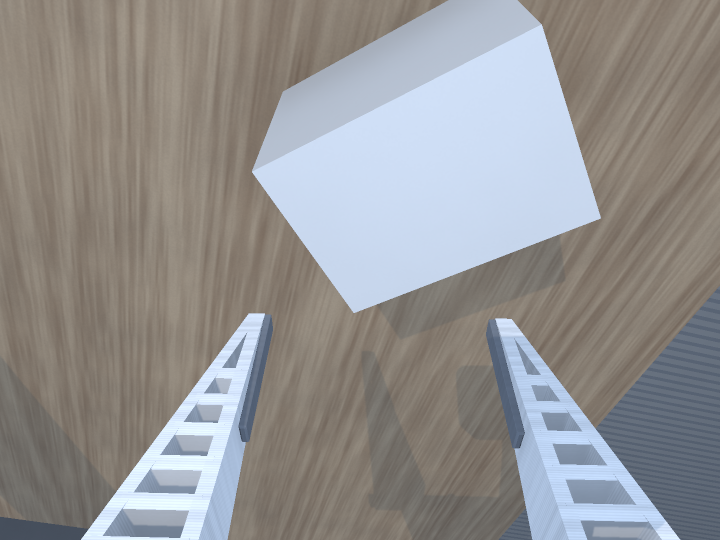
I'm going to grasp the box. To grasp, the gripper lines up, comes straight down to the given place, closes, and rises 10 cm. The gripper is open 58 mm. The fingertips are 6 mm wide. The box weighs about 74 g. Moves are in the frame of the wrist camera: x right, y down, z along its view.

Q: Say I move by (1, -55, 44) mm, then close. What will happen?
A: A finger hits the box on the way in.

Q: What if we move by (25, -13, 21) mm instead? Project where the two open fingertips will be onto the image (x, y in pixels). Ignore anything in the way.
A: (364, 274) and (551, 277)

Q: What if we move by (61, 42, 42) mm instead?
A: (466, 428) and (634, 432)

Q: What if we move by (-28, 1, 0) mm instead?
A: (167, 323) and (381, 328)
